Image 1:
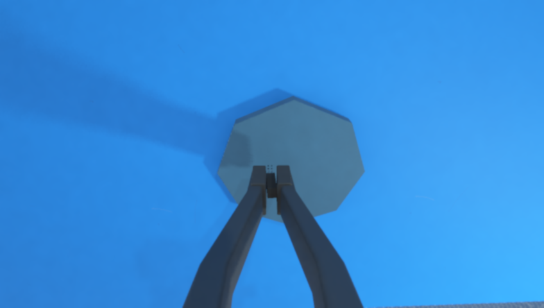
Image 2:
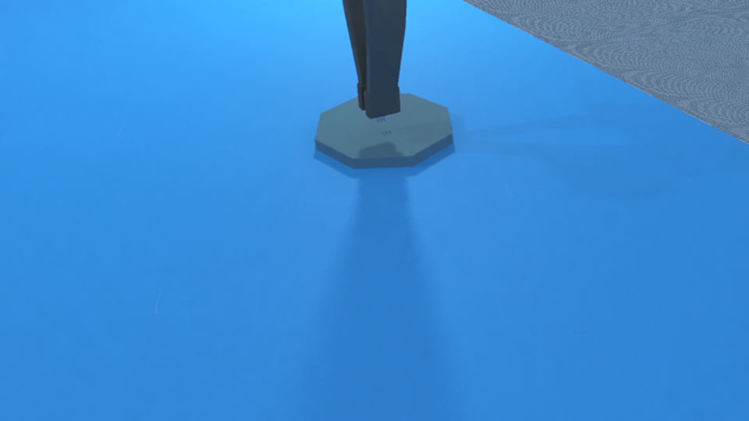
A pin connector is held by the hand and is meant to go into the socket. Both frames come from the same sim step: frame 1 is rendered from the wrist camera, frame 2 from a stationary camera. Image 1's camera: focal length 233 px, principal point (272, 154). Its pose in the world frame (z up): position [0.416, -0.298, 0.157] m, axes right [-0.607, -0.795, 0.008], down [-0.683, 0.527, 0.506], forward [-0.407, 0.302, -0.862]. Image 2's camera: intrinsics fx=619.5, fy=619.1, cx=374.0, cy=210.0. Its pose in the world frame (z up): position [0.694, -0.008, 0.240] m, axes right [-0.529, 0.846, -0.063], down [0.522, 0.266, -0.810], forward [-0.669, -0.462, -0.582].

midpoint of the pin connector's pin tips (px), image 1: (269, 172)
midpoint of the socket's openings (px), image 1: (269, 168)
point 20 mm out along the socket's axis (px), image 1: (269, 185)
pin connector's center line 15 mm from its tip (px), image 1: (271, 185)
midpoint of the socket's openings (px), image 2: (386, 132)
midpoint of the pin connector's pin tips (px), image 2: (381, 121)
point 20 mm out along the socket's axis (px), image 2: (385, 109)
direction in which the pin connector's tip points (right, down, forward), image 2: [0.08, 0.84, 0.53]
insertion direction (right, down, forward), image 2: [0.06, 0.81, 0.58]
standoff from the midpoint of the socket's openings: 10.8 mm
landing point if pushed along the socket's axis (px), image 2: (381, 133)
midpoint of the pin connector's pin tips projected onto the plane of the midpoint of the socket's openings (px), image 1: (269, 164)

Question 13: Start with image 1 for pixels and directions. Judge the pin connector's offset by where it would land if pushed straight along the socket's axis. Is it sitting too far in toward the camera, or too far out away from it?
Too far in toward the camera

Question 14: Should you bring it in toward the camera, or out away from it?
Out away from it

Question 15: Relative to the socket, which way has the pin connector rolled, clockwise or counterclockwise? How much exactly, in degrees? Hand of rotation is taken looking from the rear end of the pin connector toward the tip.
Hard to tell from this view: probably between 12 deg clockwise and 20 deg counterclockwise. I'd look again from closer, or from another side.

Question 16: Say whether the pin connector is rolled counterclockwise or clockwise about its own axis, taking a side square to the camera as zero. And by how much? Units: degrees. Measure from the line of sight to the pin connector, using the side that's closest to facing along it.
Unclear from this view: somewhere between 10 deg clockwise and 27 deg counterclockwise. A closer look or another angle would help.
